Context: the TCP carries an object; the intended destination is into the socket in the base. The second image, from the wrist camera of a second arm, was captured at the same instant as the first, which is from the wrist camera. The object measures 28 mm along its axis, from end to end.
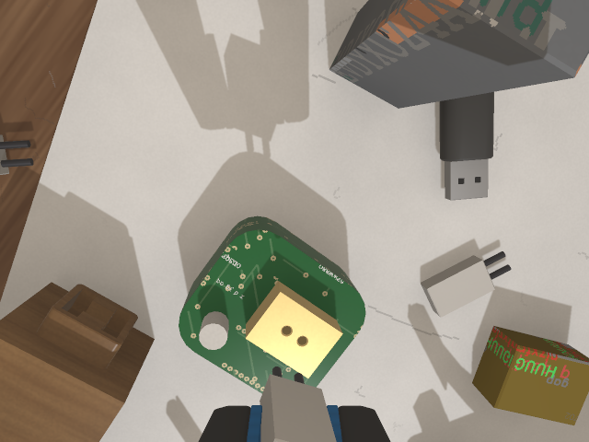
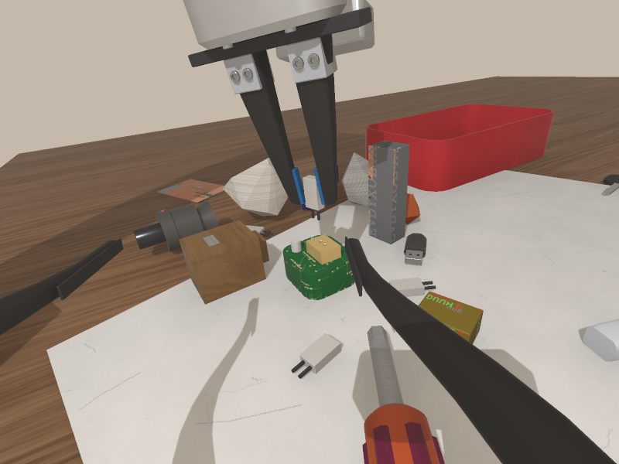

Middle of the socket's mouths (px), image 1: (294, 336)
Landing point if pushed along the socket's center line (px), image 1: (281, 337)
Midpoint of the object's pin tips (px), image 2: (316, 218)
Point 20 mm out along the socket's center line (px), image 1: (303, 376)

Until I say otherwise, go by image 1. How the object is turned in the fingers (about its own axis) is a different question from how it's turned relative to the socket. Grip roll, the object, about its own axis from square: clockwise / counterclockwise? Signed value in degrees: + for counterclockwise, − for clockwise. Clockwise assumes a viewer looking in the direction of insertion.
-20
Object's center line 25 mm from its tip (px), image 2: (312, 182)

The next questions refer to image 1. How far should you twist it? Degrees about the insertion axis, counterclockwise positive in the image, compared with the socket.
-16

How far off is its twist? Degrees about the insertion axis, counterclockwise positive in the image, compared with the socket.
+16

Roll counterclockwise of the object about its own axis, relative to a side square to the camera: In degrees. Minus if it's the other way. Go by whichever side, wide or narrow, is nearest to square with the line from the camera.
-28
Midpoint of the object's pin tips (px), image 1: (287, 373)

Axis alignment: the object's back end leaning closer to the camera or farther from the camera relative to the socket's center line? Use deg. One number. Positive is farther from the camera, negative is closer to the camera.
0
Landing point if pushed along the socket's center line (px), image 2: (318, 242)

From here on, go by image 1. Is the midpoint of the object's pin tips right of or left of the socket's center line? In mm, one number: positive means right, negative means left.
-3.3

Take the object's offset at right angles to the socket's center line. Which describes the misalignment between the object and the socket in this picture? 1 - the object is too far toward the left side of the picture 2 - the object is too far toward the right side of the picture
1
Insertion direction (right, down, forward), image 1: [-0.09, -0.19, 0.98]
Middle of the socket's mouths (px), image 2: (322, 243)
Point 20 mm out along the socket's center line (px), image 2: (320, 216)
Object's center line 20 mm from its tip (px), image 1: (296, 431)
